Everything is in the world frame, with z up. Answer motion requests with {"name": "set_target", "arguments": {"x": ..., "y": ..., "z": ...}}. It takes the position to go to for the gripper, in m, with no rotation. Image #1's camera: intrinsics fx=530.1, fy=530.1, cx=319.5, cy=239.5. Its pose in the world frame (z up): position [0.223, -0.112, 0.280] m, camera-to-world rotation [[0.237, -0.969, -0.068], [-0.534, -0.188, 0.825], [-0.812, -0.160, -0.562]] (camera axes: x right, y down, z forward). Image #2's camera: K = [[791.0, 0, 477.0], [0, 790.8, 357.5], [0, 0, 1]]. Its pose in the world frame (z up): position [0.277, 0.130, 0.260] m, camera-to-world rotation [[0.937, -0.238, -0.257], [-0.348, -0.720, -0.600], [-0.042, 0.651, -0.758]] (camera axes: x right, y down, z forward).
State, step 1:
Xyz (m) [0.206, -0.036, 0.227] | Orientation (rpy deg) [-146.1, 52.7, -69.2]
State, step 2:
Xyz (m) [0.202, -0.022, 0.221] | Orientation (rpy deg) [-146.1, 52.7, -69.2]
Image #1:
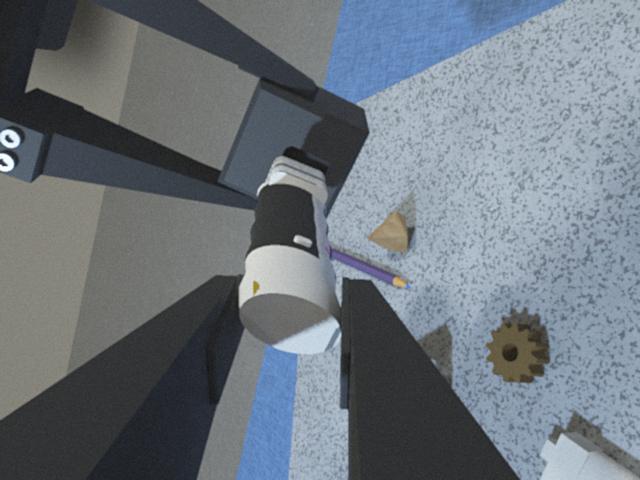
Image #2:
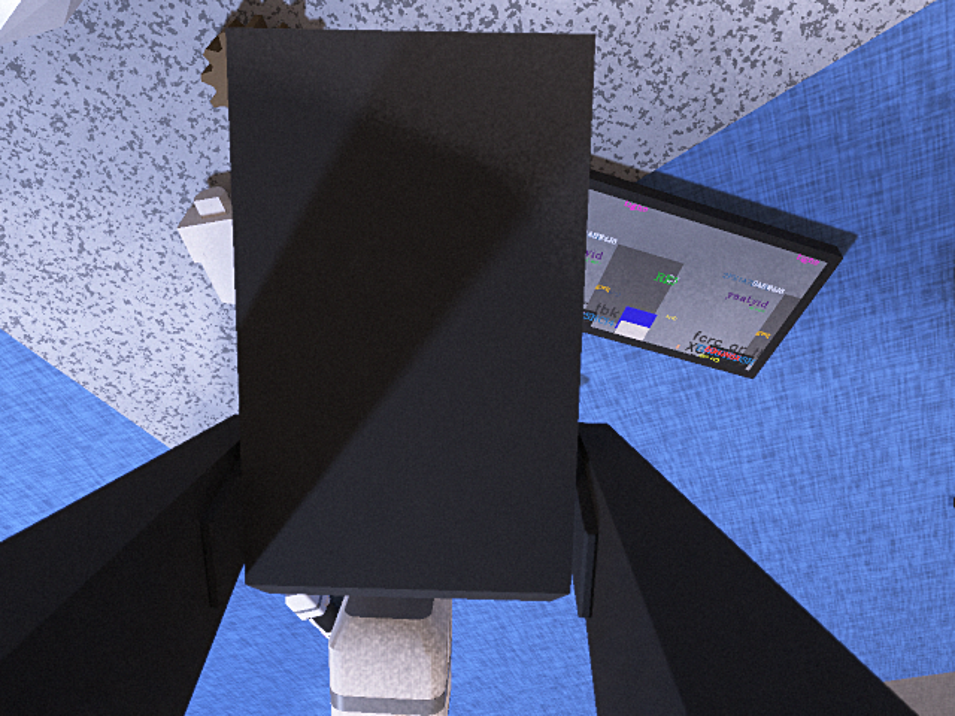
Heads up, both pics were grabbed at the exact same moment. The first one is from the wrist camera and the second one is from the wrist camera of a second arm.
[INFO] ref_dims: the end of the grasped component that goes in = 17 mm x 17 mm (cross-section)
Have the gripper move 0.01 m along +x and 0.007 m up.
{"name": "set_target", "arguments": {"x": 0.212, "y": -0.022, "z": 0.228}}
